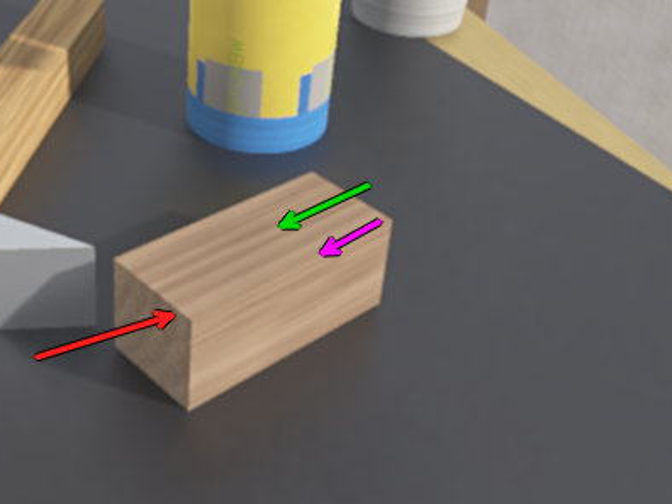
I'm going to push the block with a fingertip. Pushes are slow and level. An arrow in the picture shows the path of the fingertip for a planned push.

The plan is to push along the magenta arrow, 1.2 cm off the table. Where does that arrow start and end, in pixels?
From (378, 222) to (323, 252)

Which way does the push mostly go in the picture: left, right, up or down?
left

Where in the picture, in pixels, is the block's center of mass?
(255, 282)

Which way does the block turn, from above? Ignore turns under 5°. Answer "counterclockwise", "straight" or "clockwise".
straight
